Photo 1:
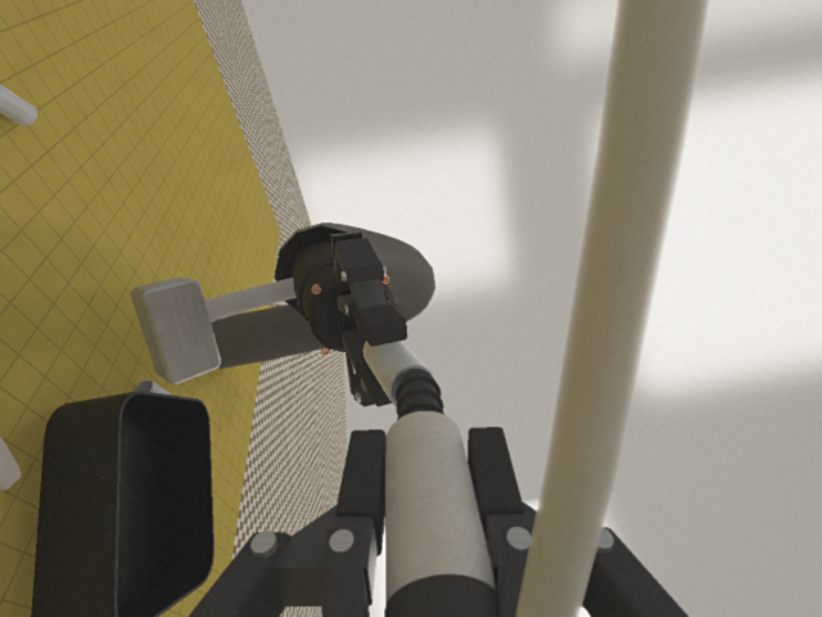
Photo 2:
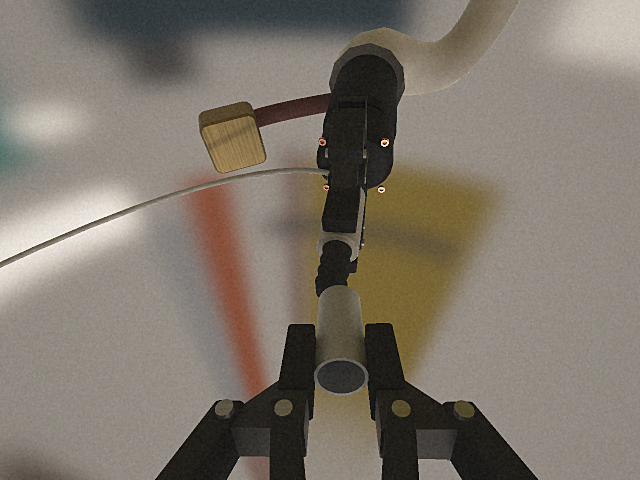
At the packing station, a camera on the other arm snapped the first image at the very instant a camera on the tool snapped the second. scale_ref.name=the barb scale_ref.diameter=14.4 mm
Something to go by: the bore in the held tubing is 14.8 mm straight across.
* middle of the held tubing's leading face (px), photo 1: [412, 388]
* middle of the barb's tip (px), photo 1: [417, 383]
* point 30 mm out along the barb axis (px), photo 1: [411, 337]
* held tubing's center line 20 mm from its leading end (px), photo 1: [394, 365]
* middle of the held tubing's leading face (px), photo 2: [339, 301]
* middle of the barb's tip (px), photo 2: [329, 294]
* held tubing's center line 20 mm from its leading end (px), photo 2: [340, 337]
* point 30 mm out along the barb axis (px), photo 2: [316, 362]
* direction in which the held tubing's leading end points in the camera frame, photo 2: [0.04, -0.47, 0.88]
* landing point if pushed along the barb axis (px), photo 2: [340, 293]
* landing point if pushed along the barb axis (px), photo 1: [412, 395]
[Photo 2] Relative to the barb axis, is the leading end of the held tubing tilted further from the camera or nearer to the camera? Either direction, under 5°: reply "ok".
further
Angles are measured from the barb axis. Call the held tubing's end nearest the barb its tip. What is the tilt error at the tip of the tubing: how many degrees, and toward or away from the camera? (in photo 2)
17.9° away from the camera
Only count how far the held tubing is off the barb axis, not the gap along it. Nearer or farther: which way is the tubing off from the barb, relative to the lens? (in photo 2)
Nearer
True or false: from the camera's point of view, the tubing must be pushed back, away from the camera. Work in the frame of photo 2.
True
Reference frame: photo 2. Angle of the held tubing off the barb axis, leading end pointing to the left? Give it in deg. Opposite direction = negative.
5.9
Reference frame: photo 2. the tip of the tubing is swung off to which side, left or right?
left
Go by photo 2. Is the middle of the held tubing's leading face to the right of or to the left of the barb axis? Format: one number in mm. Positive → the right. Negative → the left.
4.7
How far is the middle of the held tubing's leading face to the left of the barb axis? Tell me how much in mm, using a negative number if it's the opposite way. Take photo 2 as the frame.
-4.7
